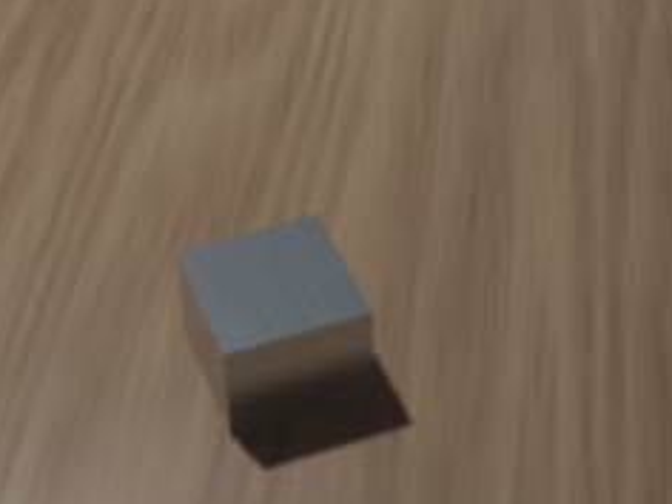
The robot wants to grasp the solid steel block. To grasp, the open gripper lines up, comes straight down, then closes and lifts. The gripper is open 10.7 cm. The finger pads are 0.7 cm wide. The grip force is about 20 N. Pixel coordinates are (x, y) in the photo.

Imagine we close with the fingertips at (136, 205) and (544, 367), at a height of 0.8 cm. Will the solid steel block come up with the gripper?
No.
